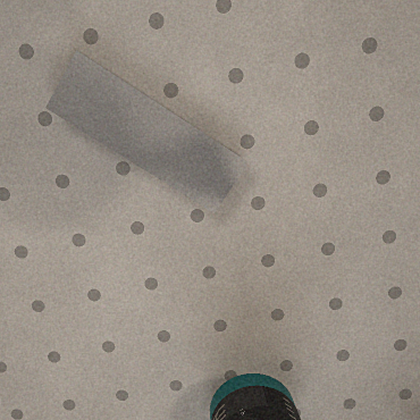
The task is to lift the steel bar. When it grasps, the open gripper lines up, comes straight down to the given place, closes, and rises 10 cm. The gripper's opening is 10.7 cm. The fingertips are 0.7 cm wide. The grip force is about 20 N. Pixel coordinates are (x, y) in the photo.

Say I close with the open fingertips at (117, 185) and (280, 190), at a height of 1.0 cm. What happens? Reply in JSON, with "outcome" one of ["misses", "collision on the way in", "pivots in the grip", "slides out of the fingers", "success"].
{"outcome": "slides out of the fingers"}
